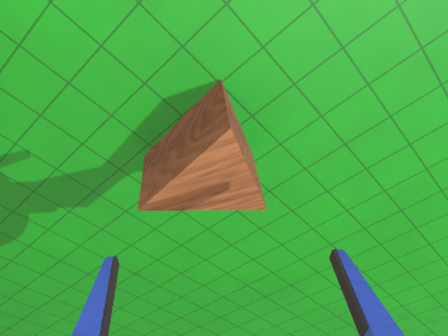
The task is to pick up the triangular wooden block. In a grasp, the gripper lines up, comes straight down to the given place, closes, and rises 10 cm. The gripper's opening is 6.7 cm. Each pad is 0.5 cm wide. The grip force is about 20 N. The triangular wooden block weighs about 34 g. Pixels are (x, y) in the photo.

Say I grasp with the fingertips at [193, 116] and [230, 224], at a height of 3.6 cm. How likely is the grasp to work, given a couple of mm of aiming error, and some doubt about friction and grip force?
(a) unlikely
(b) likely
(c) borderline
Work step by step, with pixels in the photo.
Way in: clear.
The fingers overlap it by 0.5 cm from their tips.
Width at the pads: 3.7 cm
Once gripped, the pads press on it about 25° from head-on.
Weight: about 34 g
Center of mass: [207, 156], 0.2 cm horizontally from the middle of where it's gripped
The pads can hold that.
Answer: b
